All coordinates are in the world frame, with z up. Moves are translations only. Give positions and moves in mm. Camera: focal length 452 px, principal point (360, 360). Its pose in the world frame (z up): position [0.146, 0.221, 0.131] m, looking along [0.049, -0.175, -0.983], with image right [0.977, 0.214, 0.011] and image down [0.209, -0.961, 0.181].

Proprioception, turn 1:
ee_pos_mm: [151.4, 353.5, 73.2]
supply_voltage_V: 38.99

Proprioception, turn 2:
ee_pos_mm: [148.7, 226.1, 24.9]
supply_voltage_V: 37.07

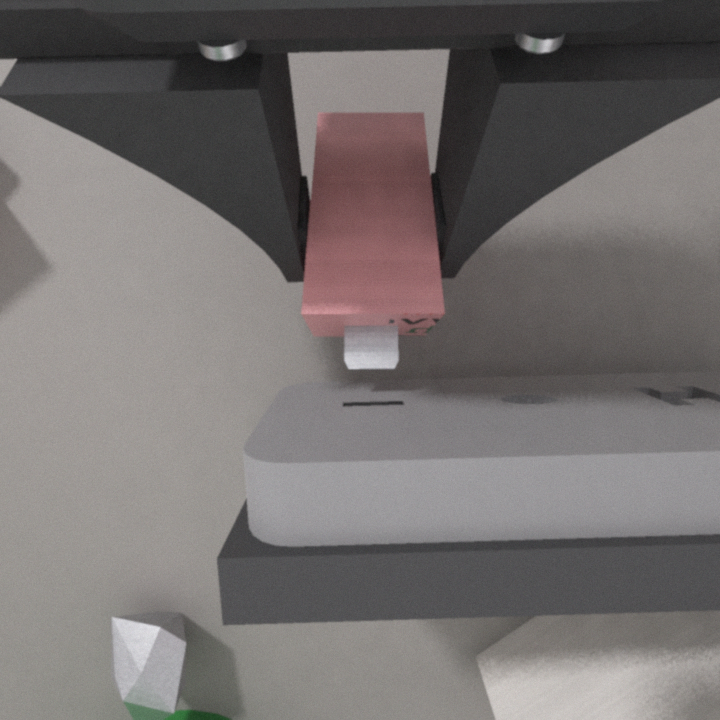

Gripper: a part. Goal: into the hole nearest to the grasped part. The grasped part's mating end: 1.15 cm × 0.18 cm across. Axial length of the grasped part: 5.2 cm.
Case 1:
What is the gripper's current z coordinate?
24.9 mm
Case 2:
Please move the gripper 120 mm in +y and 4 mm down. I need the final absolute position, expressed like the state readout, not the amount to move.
[148.7, 346.1, 20.9]
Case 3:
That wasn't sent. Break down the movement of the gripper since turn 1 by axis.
[-2.7, -127.4, -48.3]
